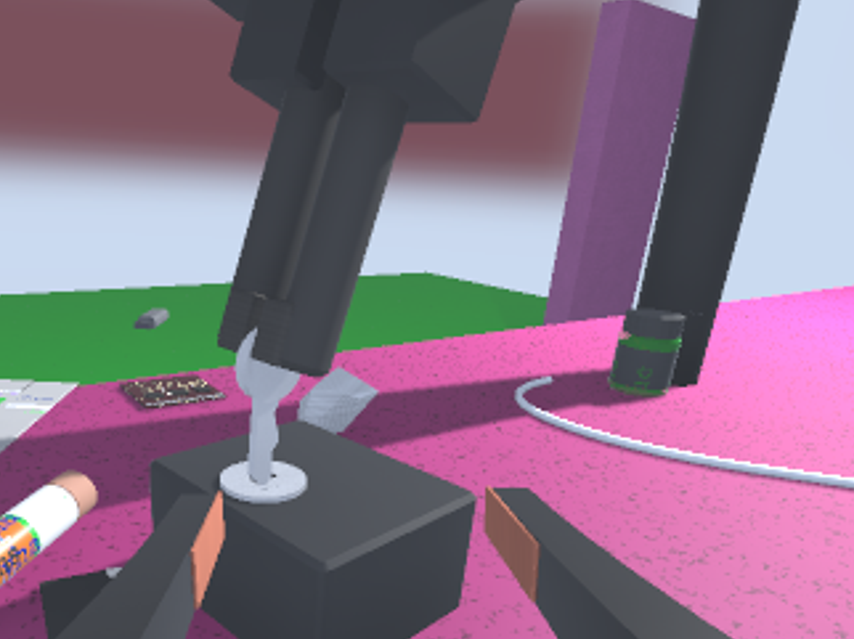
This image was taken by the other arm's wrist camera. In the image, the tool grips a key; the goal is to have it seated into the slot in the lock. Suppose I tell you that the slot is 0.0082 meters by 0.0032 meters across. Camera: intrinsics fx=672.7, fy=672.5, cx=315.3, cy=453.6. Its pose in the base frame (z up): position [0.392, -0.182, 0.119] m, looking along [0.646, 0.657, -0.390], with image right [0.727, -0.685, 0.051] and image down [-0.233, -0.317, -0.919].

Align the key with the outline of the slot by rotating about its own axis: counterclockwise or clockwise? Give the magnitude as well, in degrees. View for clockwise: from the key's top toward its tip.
Hard to tell from this view: probably between 30° clockwise and 12° counterclockwise. I'd look again from closer, or from another side.

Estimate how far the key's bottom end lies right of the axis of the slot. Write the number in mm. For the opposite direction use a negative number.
-0.6

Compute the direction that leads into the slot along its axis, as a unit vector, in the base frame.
[0.00, 0.00, -1.00]

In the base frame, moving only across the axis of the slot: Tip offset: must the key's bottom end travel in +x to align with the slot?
Yes

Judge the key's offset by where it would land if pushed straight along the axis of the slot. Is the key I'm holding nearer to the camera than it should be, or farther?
It's nearer than it should be.

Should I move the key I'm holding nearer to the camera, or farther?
I should move it farther.

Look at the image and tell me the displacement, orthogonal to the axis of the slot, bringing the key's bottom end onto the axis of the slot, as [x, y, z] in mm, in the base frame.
[9.0, 9.9, 0.0]

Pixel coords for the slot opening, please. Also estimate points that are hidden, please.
[263, 477]

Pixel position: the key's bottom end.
[261, 482]

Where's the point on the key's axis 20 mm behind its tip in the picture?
[266, 409]

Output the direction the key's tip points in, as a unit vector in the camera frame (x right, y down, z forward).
[-0.10, 0.92, 0.39]

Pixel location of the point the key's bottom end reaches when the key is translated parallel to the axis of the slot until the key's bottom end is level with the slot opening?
[260, 499]

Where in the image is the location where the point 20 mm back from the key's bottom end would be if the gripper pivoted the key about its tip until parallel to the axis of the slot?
[262, 409]

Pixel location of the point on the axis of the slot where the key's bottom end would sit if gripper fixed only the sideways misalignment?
[263, 461]

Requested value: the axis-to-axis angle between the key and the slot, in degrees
3
